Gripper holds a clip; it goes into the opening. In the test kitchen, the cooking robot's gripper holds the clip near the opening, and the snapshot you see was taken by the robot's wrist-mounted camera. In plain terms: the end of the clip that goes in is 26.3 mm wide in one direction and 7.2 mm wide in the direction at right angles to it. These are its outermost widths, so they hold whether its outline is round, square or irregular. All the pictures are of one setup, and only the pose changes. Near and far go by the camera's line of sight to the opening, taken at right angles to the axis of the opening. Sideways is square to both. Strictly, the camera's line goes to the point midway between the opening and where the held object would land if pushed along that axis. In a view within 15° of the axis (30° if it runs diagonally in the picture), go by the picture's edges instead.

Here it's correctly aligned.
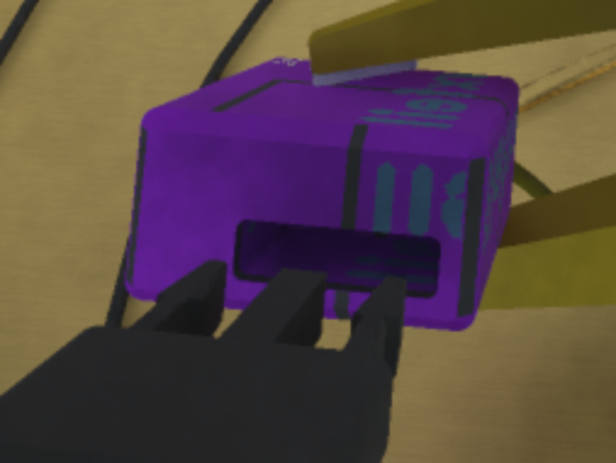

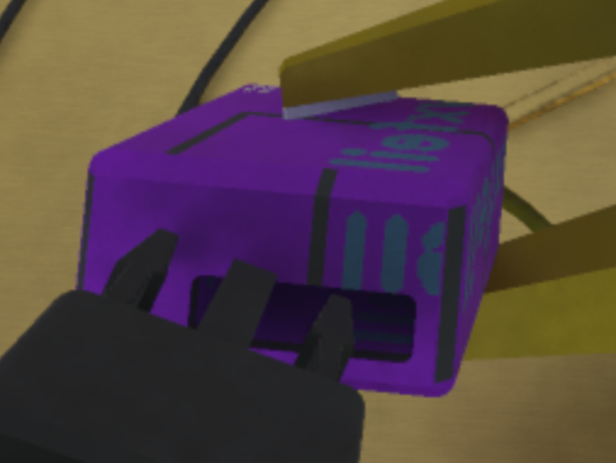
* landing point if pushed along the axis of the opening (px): (252, 284)
